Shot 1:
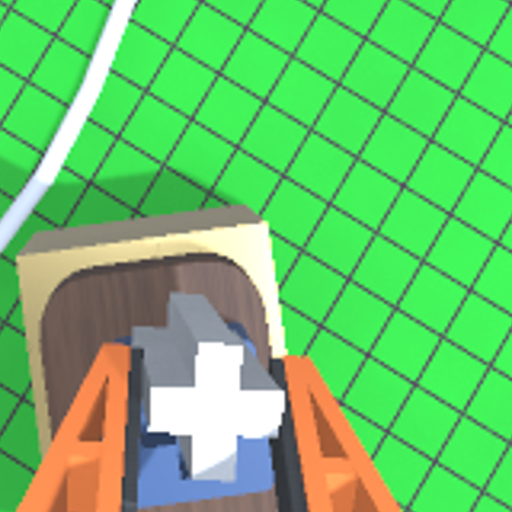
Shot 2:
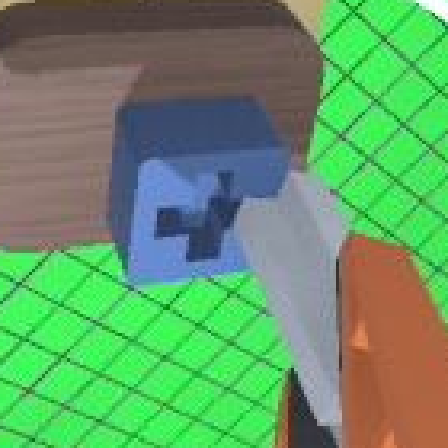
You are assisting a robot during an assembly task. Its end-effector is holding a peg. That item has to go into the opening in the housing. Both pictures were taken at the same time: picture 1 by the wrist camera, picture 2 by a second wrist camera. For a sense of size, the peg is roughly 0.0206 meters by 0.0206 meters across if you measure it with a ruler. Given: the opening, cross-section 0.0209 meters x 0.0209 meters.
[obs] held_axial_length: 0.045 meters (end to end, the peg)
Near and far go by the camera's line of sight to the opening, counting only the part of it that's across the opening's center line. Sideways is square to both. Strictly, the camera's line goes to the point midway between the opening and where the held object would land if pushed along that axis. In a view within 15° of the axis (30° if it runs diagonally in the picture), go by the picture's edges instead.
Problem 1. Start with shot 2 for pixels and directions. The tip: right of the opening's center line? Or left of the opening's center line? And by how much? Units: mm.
Right, 13 mm
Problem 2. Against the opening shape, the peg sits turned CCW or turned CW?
CW
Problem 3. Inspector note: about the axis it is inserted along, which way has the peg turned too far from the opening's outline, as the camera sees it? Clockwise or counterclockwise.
clockwise
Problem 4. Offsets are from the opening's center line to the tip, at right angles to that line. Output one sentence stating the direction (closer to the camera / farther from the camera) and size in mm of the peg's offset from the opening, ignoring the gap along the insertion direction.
The peg is 8 mm farther from the camera.
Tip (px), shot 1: (183, 346)
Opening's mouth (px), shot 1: (191, 424)
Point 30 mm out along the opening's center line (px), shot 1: (201, 478)
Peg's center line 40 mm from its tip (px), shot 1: (212, 403)
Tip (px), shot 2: (285, 213)
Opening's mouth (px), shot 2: (208, 217)
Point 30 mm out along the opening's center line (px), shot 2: (263, 333)
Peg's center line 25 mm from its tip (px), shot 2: (334, 312)
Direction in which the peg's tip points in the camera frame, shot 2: [-0.32, -0.50, 0.80]
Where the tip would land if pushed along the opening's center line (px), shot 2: (283, 210)
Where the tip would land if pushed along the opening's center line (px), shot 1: (183, 345)
